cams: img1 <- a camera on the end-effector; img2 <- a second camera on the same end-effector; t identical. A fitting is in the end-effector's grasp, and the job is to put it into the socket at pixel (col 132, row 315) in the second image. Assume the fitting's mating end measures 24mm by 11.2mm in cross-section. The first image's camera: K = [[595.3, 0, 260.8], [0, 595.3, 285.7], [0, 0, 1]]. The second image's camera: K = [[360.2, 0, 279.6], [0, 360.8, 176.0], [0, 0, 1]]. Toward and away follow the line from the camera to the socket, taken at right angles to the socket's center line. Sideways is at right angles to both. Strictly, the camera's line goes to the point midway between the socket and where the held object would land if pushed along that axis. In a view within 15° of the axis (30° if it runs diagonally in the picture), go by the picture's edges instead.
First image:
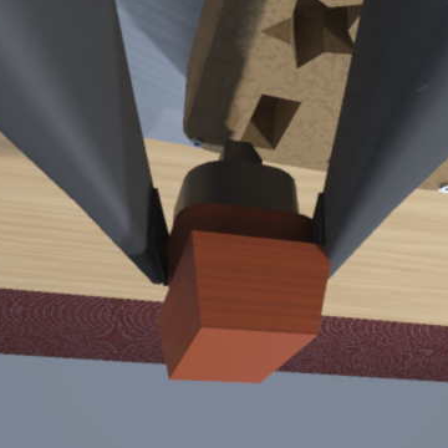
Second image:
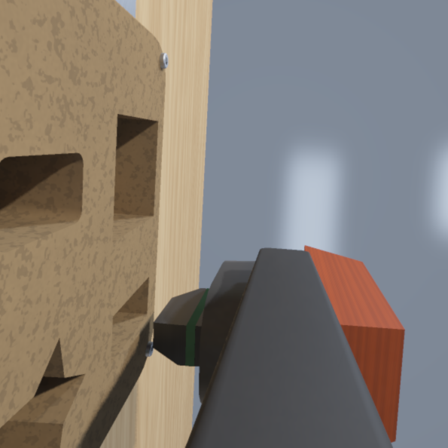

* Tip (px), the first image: (231, 156)
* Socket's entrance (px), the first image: (268, 124)
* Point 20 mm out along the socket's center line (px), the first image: (268, 185)
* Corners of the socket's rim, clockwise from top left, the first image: (261, 93), (302, 102), (274, 150), (238, 143)
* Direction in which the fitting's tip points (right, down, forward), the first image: [-0.03, -0.92, 0.39]
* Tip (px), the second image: (162, 321)
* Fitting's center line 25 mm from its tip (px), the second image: (247, 325)
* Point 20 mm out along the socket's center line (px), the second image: (209, 320)
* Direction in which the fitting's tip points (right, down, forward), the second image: [-1.00, -0.05, 0.02]
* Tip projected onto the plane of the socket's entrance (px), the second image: (147, 320)
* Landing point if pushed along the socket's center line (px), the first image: (232, 143)

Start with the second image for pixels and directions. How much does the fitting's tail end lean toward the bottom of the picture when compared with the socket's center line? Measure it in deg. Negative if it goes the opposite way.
-0.4

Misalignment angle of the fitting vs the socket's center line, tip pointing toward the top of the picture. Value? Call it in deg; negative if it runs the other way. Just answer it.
-0.4

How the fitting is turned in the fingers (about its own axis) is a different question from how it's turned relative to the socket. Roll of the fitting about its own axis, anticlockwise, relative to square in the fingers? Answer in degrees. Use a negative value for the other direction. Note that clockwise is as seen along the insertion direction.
-14.8

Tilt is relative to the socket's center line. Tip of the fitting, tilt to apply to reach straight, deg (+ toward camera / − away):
3.3°

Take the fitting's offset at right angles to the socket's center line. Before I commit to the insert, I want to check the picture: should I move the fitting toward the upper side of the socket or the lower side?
Move it toward the upper side in the picture.

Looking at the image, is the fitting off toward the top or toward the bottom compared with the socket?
It's off toward the bottom of the image.

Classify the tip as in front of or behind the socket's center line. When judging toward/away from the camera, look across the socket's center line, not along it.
Behind

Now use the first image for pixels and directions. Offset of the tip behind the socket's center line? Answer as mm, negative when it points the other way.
10
